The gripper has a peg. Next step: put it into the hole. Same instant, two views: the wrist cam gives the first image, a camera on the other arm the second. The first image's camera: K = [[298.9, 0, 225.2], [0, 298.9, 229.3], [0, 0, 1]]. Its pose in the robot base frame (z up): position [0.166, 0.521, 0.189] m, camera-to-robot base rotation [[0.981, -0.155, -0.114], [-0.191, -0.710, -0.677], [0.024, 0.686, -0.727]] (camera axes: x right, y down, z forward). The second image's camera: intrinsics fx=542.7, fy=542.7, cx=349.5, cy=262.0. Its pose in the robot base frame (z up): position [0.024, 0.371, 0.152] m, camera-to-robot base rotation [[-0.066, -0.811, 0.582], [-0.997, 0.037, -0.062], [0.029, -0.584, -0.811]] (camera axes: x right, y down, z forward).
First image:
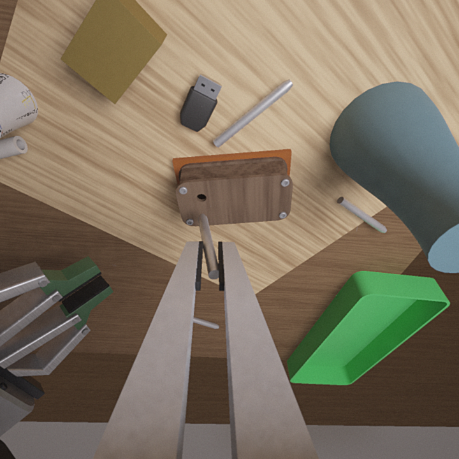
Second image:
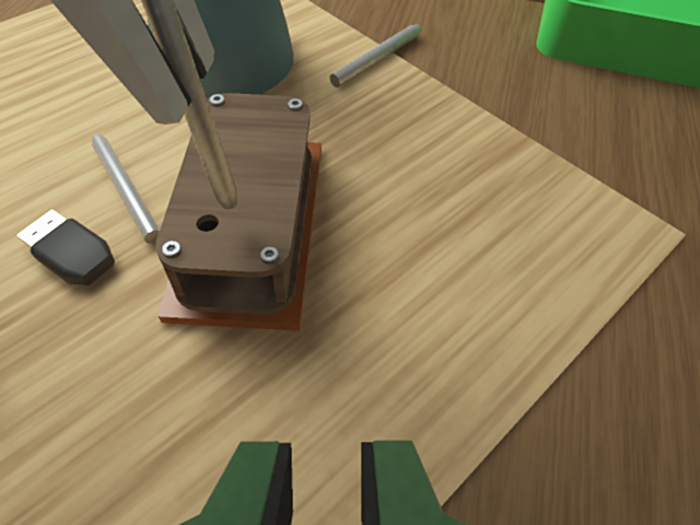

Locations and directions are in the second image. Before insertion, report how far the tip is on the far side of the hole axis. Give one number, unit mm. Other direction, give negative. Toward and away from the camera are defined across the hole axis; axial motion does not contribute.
-3.4
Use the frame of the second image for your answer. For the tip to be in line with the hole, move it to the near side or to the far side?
far side
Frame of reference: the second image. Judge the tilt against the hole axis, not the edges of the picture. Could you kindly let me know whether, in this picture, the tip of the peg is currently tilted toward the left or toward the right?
The tip is tilted toward the right.
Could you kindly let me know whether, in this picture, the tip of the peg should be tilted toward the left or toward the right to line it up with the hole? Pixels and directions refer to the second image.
The tip should be tilted toward the left.
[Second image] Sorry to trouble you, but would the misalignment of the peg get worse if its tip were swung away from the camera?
No
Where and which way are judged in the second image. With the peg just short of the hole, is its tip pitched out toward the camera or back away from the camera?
Out toward the camera
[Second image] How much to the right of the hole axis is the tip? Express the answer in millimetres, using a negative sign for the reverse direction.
7.5
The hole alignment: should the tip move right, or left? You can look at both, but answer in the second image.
left
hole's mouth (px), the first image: (201, 197)
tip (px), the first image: (201, 216)
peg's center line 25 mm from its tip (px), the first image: (206, 237)
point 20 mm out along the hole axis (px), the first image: (200, 217)
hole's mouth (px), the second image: (207, 223)
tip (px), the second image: (230, 204)
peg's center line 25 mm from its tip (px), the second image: (202, 126)
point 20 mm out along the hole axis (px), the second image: (193, 174)
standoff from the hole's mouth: 9.3 mm
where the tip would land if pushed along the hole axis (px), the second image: (234, 225)
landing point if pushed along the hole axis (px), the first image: (202, 207)
